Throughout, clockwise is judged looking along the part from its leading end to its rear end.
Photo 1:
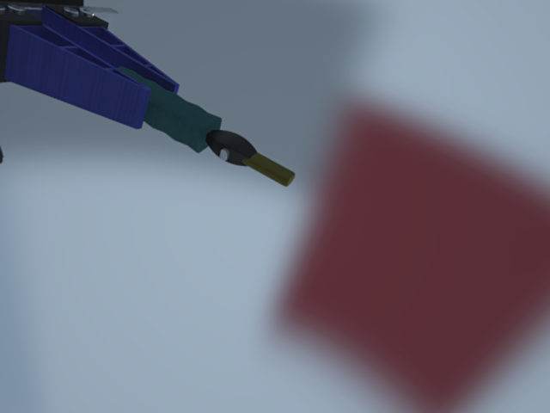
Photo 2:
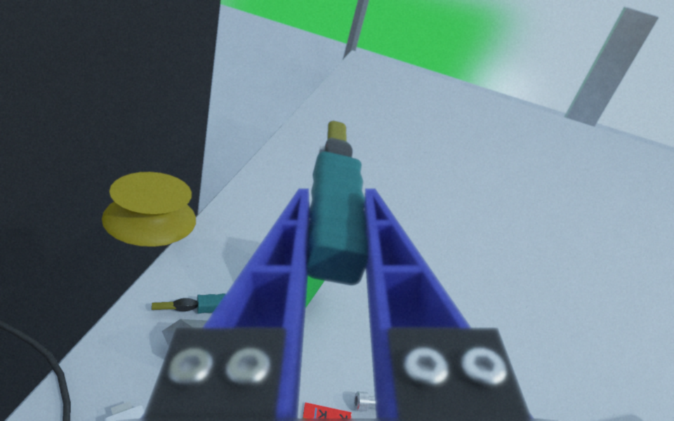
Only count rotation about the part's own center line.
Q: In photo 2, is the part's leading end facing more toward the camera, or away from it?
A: away
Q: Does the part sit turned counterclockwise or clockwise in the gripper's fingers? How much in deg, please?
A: 14° counterclockwise
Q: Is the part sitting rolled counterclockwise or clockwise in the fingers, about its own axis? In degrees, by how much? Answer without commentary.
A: 14° counterclockwise
